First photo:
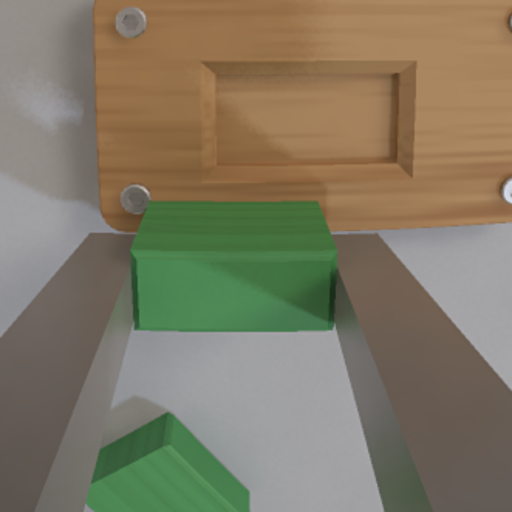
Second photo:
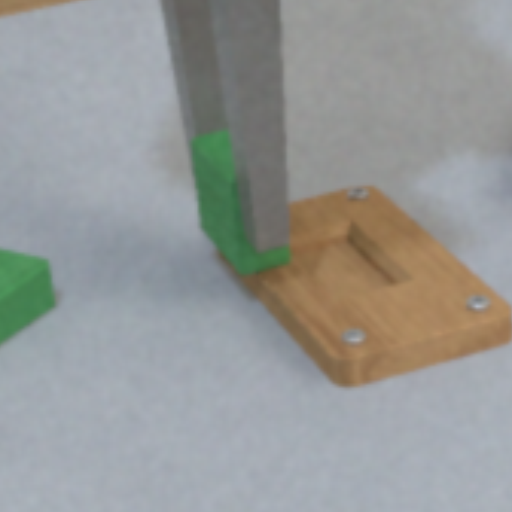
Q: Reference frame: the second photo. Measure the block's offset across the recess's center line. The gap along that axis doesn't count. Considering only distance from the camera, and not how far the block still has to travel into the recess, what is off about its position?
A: It is too far from the camera
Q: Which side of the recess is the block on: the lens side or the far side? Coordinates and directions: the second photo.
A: the far side
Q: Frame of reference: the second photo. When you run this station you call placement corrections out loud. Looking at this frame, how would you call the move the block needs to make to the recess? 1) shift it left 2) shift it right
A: 2
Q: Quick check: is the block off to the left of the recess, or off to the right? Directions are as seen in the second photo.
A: It's off to the left.
